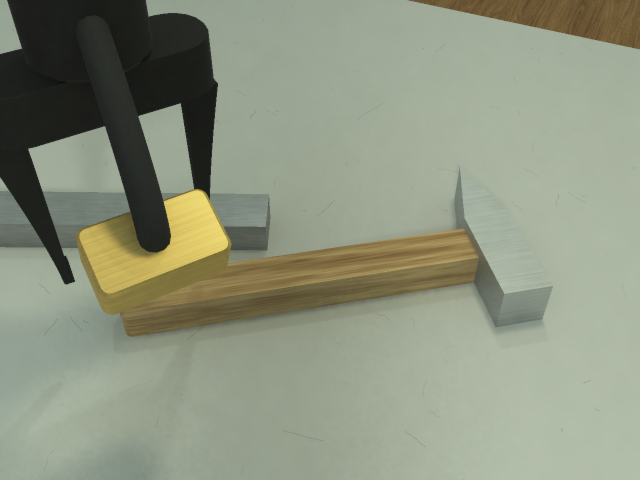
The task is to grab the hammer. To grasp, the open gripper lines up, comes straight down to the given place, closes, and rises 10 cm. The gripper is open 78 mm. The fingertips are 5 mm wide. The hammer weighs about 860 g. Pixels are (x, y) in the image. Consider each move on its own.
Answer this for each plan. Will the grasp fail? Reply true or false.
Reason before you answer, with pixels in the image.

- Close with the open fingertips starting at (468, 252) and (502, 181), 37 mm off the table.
Way in: clear.
Between the pads: nothing. They close 5 mm short of it.
Answer: true

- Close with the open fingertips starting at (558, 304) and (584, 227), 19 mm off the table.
Way in: clear.
Between the pads: nothing. They close 4 mm to the side of it.
Answer: true
